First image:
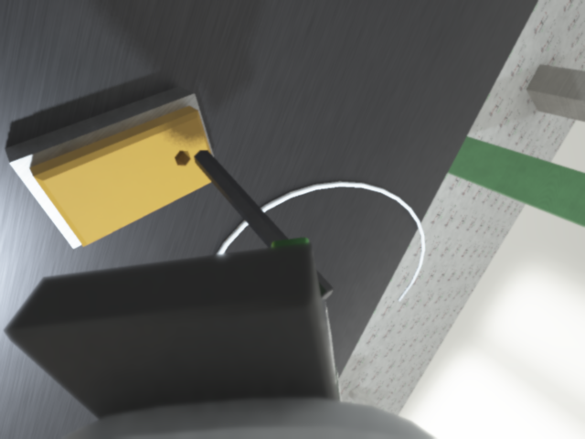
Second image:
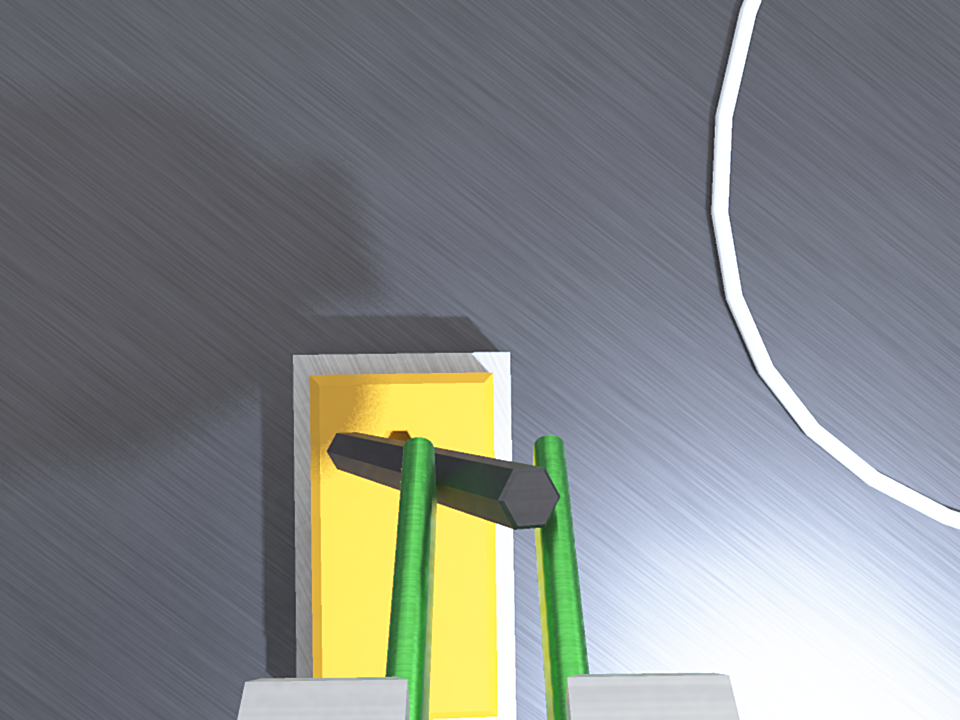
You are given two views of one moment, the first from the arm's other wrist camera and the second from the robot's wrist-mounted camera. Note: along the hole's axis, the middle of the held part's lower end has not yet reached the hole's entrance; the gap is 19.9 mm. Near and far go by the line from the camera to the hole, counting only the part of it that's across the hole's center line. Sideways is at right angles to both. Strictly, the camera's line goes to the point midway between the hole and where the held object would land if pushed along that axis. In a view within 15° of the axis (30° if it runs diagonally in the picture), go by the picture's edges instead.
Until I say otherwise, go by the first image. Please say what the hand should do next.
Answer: Tilt the held part's tail end 10 deg toward the top of the picture and 16 deg nearer to the camera, pivoting on its leading end. Shift the held part 5.2 mm toward the bottom of the picture and 6.5 mm further from the camera. Then guide it straight in.
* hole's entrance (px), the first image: (183, 158)
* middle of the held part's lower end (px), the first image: (200, 155)
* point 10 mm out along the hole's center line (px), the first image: (193, 166)
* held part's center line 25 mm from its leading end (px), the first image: (236, 196)
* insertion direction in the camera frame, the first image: [-0.63, -0.45, 0.64]
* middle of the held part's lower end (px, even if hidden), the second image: (346, 450)
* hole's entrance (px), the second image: (396, 448)
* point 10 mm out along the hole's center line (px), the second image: (395, 451)
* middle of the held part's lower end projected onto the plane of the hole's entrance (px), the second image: (353, 443)
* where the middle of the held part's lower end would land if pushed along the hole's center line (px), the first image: (179, 140)
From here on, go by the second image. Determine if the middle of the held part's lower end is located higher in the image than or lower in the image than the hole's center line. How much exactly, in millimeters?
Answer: 1.0 mm higher
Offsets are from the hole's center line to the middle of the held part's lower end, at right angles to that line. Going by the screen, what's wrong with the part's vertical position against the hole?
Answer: It's high
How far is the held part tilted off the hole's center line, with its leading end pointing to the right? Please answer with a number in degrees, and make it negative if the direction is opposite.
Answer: -18
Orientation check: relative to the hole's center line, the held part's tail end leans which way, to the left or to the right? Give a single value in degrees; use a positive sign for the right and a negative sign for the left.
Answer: 18
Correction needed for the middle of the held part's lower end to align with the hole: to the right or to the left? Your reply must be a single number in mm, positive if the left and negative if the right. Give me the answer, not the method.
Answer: -8.2
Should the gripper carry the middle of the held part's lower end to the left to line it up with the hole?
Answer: no
